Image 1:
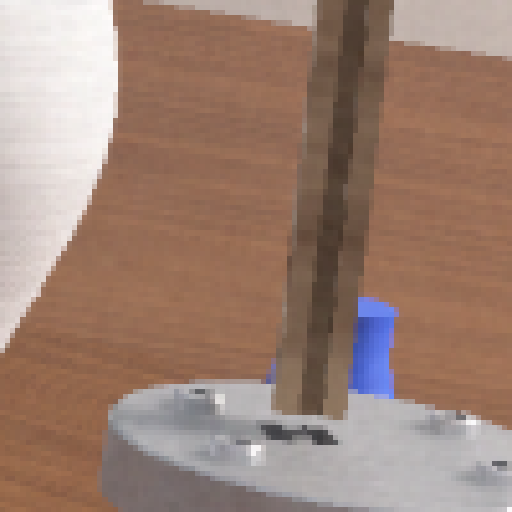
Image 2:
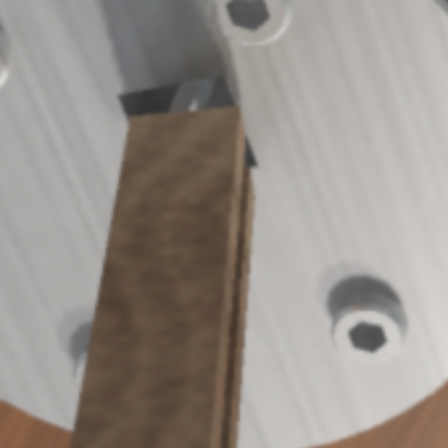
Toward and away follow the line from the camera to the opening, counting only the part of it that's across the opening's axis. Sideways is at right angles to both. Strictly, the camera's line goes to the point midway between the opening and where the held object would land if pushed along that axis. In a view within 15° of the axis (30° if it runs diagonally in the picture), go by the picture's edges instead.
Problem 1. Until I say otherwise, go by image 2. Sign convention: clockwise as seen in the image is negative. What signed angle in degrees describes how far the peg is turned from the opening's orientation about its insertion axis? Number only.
-10
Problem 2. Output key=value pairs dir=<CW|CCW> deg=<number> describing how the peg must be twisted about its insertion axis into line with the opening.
dir=CCW deg=10
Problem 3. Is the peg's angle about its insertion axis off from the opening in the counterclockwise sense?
No.
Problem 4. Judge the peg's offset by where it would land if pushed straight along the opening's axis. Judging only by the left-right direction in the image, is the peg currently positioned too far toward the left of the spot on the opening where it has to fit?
No
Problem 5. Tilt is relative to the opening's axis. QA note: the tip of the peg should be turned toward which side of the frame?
Right
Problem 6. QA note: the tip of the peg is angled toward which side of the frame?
Left
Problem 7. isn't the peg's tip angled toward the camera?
no
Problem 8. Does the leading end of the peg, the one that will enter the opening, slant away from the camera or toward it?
away
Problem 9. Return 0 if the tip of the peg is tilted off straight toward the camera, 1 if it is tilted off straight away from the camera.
1
